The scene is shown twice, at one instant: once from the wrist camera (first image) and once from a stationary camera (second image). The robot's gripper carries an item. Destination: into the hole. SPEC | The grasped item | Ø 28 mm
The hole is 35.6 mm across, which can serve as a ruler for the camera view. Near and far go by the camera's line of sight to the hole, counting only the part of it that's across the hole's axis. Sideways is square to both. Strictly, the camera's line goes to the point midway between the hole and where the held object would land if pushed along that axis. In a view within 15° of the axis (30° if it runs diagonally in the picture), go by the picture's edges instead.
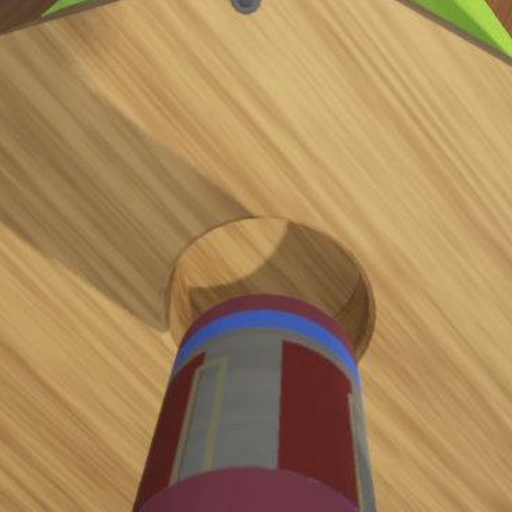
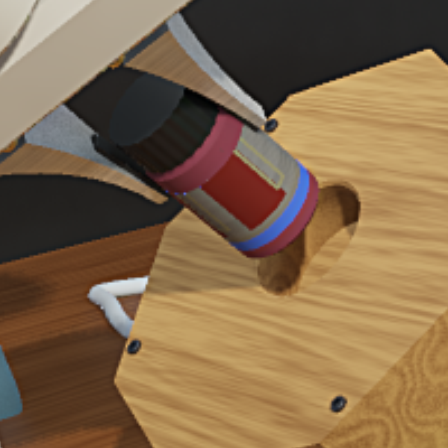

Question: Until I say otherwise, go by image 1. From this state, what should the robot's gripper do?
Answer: It's lined up and straight, so push it straight in.
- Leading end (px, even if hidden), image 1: [266, 364]
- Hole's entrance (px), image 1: [266, 314]
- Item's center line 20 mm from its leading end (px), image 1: [258, 475]
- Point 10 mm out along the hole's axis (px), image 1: [262, 354]
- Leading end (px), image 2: [282, 218]
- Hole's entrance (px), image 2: [305, 238]
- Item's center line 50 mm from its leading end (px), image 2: [152, 107]
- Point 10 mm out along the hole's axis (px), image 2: [281, 217]
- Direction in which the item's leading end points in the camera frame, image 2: [0.58, 0.53, 0.63]
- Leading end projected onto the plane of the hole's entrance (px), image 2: [308, 240]
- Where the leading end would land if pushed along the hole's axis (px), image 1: [269, 322]
